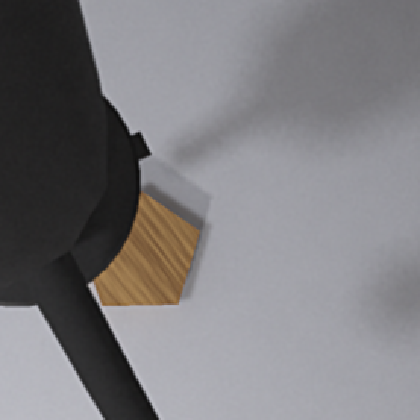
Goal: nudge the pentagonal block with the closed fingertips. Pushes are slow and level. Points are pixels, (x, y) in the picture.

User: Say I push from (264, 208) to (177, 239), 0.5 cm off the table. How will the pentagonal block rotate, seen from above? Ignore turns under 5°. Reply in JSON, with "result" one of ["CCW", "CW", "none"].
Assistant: {"result": "none"}
